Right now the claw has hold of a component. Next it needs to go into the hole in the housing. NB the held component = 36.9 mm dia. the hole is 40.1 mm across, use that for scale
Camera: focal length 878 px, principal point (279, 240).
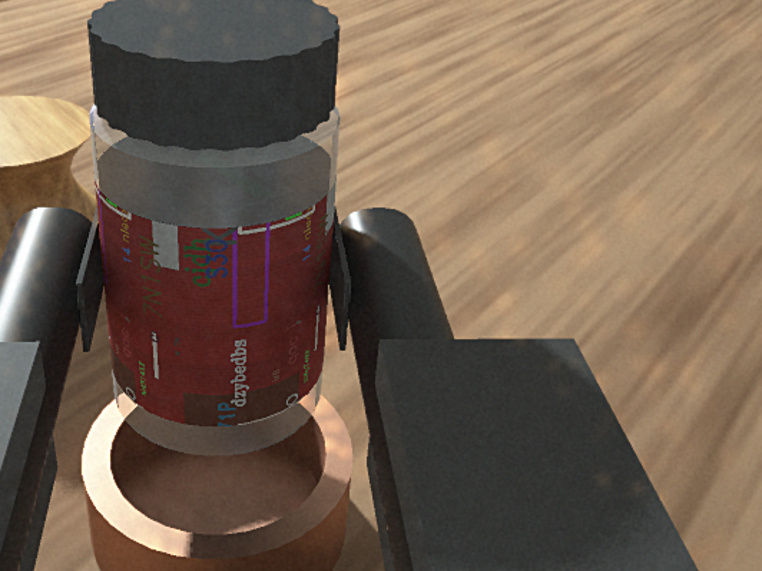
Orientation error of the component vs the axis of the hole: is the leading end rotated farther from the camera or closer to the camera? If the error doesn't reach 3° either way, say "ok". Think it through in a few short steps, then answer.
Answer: If it were straight, the component would be seen about 49° from end-on
It's seen about 49° from end-on
Its back end leans 49 - 49 = 0°
So: ok
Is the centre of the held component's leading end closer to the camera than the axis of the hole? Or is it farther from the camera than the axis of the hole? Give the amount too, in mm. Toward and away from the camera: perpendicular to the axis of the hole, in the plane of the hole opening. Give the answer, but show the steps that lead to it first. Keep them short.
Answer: Leading end at (218, 389), hole at (218, 448)
Gap along the axis ≈ 13.0 mm
Pushed straight in, it lands at (219, 442)
Its miss has a component of 5.5 px farther from the camera
Scale that way ≈ 3.84 px/mm
Offset = 5.5 / 3.84 = 1.4 mm
So: 1.4 mm farther
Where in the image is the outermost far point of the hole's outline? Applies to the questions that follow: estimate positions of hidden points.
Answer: (217, 377)
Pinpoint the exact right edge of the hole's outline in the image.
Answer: (325, 444)
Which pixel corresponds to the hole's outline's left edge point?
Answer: (110, 451)
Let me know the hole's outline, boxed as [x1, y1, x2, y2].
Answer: [110, 377, 325, 534]
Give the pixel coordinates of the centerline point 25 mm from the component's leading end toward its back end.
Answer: (217, 273)
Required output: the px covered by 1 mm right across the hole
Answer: 5.4
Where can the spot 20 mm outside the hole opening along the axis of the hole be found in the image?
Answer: (217, 364)
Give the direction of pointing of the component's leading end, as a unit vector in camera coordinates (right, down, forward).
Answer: [-0.03, 0.85, 0.52]
